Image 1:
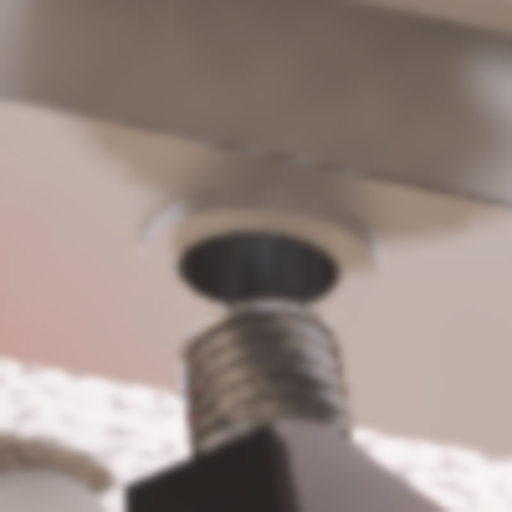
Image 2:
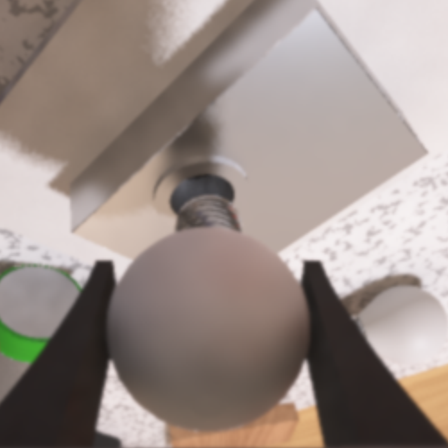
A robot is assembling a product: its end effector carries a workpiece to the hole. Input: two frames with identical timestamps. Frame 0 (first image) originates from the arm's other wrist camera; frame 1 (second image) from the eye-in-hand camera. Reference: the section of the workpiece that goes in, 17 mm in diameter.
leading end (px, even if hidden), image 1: [256, 352]
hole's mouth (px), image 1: [257, 272]
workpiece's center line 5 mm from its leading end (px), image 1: [261, 387]
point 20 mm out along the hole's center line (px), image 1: [238, 442]
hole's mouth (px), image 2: [202, 199]
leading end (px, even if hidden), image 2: [208, 223]
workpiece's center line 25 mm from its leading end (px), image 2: [208, 283]
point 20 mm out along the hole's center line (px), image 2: [215, 257]
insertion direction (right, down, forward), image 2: [-0.18, -0.79, 0.58]
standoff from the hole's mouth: 10 mm
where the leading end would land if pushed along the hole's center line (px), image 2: [202, 196]
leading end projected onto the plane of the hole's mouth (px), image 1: [265, 271]
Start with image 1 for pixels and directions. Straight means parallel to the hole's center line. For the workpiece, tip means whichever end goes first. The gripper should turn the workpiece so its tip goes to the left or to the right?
So the tip goes to the right.
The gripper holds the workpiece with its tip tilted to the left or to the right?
The tip is tilted to the left.
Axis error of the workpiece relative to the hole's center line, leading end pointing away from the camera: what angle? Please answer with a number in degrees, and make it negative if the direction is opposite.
18
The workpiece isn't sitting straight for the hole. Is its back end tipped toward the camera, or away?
Toward
